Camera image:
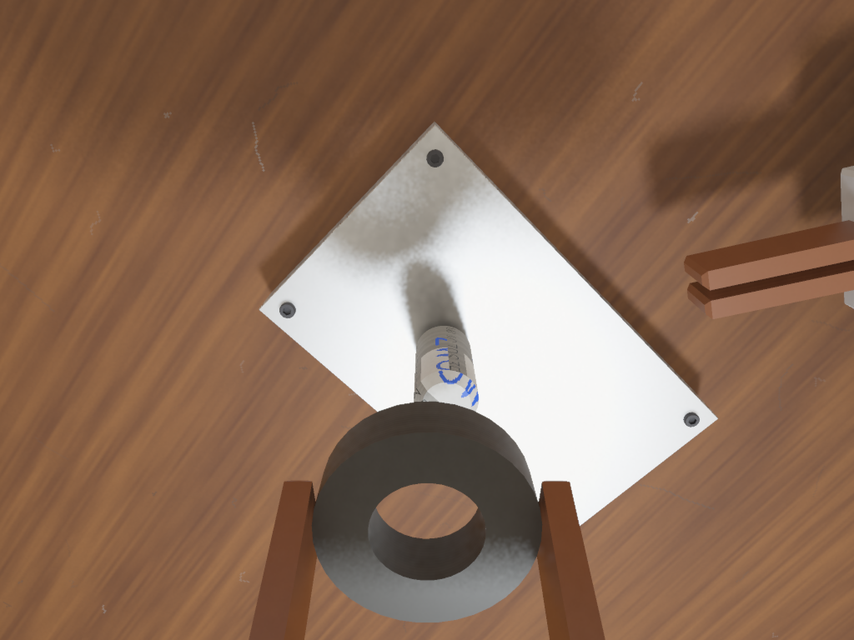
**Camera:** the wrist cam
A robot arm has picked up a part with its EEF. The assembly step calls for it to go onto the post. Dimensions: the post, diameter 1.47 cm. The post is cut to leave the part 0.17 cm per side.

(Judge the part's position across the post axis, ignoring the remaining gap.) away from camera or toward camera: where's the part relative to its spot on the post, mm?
toward camera, 1 mm
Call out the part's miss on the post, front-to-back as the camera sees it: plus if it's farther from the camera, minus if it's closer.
-1 mm
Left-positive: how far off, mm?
4 mm
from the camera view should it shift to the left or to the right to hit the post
to the right
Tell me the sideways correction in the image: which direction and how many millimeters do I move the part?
Right, 4 mm
